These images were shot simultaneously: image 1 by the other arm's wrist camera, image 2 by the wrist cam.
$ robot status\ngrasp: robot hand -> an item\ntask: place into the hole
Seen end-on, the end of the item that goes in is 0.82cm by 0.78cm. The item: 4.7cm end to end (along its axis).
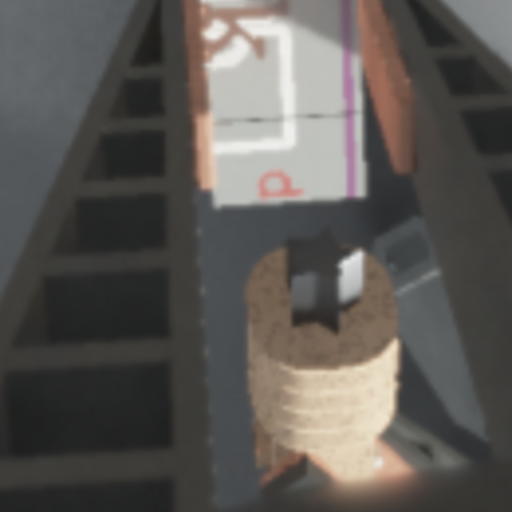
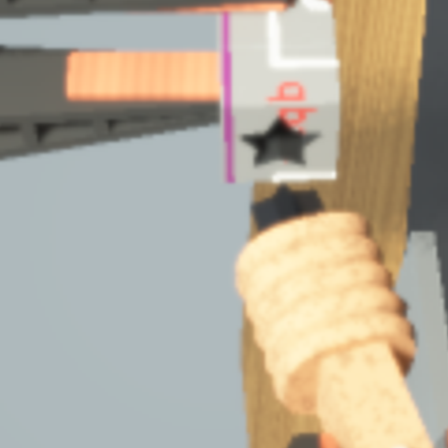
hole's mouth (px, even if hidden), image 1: (282, 160)
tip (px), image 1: (321, 255)
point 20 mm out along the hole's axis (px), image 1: (290, 321)
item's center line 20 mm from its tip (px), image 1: (320, 371)
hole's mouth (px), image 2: (279, 144)
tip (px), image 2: (282, 203)
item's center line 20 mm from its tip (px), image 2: (338, 346)
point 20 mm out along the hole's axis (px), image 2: (287, 280)
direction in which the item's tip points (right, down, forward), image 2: [-0.28, -0.79, 0.55]
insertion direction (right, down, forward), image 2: [-0.02, -0.82, 0.57]
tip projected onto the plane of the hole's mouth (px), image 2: (278, 125)
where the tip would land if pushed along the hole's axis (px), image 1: (318, 159)

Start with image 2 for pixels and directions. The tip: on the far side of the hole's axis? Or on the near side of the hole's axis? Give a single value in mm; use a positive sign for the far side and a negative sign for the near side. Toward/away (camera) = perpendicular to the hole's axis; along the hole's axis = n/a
-3.7

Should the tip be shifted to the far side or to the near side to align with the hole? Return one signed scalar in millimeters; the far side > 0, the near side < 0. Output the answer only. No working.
3.7

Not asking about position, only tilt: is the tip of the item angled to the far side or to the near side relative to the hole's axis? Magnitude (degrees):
1 deg to the near side

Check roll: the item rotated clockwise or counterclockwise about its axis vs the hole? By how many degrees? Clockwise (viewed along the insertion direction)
1 deg clockwise
